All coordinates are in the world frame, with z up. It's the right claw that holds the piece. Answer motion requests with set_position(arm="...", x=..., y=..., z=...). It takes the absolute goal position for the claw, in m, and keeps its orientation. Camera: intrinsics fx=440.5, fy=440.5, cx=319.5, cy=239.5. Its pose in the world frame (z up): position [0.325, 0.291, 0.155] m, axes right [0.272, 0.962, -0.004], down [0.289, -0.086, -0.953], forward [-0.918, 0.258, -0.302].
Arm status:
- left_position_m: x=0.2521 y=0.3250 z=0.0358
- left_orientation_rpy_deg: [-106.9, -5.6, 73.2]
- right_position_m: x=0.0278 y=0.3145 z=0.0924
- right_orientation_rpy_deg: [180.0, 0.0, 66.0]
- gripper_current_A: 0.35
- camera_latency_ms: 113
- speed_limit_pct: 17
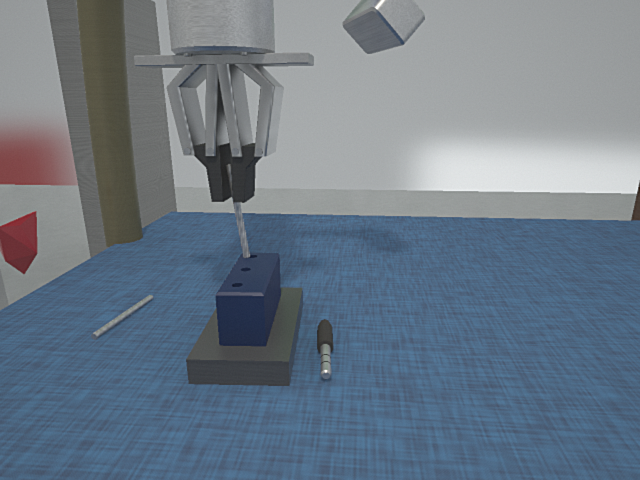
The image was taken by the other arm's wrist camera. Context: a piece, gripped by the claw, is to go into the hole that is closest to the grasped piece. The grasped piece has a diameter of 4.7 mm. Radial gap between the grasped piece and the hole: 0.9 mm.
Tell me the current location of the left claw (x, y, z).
x=0.2521 y=0.3250 z=0.0358
